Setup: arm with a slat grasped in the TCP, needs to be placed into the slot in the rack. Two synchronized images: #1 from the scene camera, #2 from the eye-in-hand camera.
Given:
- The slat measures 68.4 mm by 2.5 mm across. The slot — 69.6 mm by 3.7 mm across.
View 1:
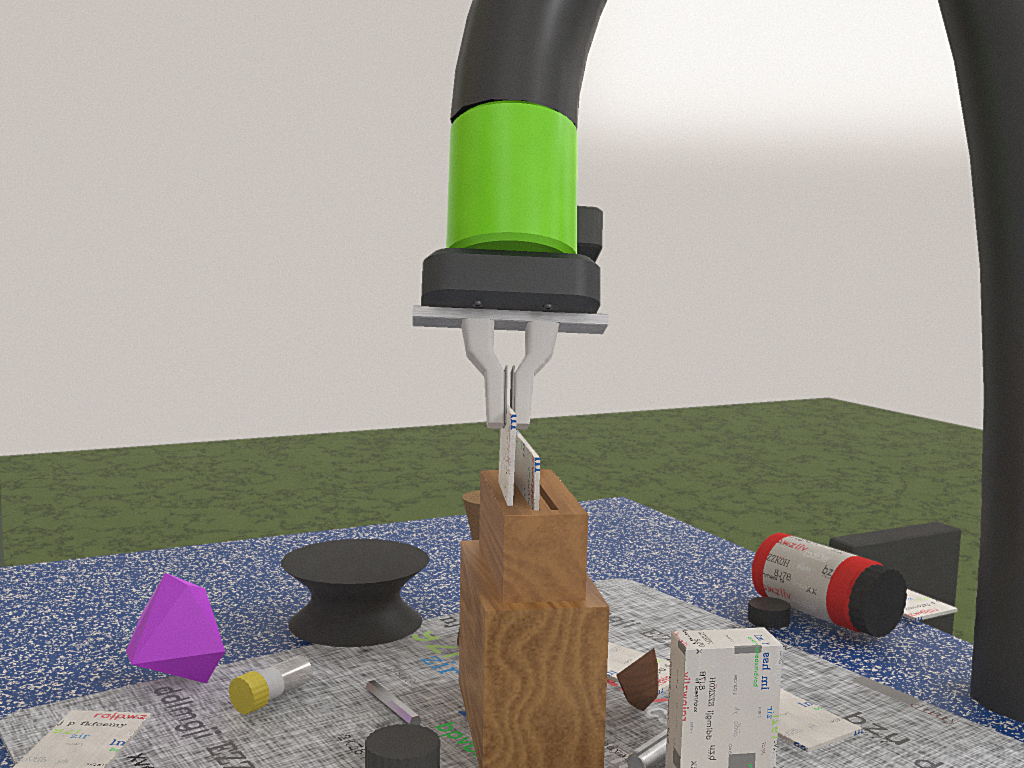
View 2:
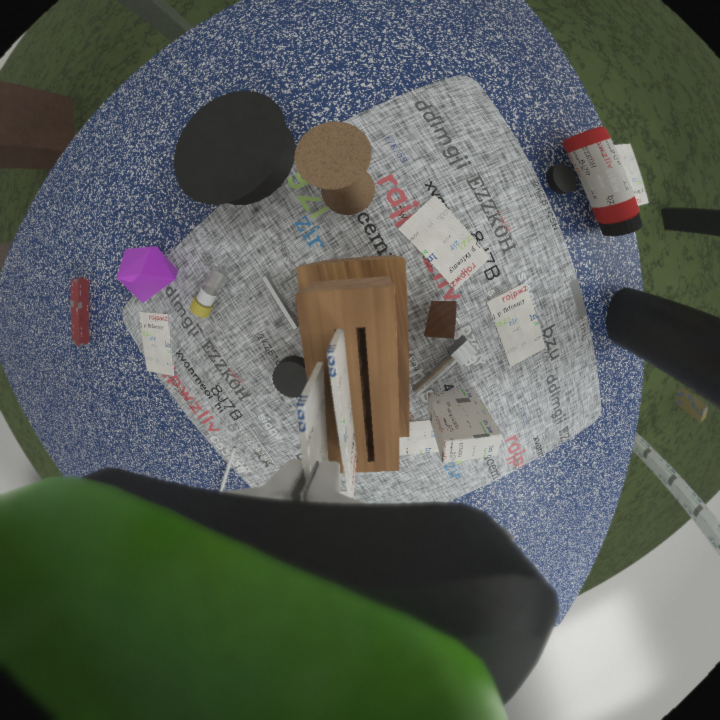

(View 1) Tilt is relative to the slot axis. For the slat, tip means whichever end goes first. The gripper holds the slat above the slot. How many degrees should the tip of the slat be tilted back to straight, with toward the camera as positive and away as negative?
-5°

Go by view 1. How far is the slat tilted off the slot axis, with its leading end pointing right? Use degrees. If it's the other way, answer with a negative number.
-1

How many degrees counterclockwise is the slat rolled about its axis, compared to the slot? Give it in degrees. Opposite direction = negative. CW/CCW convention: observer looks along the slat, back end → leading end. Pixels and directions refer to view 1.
-4

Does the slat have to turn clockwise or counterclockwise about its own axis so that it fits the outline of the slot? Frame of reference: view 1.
counterclockwise

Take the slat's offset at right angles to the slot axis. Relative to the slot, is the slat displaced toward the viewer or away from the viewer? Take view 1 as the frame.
Toward the viewer
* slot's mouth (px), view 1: (542, 492)
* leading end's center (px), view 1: (505, 493)
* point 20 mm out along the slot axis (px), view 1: (543, 453)
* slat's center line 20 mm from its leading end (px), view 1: (506, 452)
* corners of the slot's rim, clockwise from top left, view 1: (527, 476), (534, 476), (558, 510), (551, 510)
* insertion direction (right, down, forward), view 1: [-0.02, 0.99, 0.15]
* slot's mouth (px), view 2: (366, 403)
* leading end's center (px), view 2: (324, 431)
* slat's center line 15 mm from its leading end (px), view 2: (319, 449)
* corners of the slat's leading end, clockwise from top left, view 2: (317, 362), (323, 362), (330, 485), (325, 485)
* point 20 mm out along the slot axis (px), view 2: (365, 429)
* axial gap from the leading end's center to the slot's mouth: 2.9 mm
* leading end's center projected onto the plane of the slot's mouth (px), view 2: (324, 428)
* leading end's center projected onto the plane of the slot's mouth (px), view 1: (505, 499)
